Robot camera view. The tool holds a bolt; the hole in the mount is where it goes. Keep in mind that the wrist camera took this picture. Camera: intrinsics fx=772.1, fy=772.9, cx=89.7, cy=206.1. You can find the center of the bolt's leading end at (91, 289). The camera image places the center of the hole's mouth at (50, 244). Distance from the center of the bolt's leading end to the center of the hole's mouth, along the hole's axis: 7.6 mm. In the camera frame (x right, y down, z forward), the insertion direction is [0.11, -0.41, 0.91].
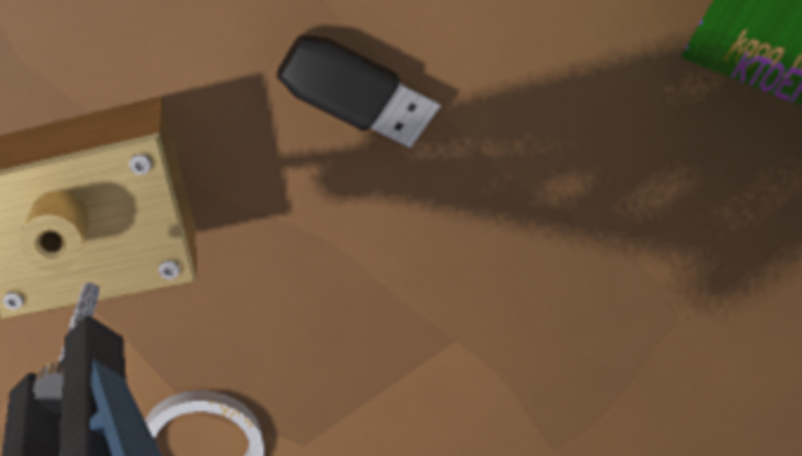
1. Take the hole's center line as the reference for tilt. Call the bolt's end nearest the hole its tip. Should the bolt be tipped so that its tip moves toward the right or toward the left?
Its tip should move toward the left.
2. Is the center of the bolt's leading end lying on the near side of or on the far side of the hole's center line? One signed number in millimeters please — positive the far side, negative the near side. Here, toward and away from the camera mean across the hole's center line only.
+3.7
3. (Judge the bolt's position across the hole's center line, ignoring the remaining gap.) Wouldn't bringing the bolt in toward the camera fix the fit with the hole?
Yes
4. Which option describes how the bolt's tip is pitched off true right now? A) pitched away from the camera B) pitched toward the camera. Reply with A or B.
B
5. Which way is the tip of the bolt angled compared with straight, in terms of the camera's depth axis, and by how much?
Toward the camera, 6°
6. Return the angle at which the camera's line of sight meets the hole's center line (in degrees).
29°
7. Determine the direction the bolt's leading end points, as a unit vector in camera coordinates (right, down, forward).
[0.17, -0.48, 0.86]
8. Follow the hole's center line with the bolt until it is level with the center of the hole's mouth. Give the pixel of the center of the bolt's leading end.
(94, 271)
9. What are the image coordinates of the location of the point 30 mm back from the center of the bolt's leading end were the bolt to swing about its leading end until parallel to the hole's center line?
(73, 377)
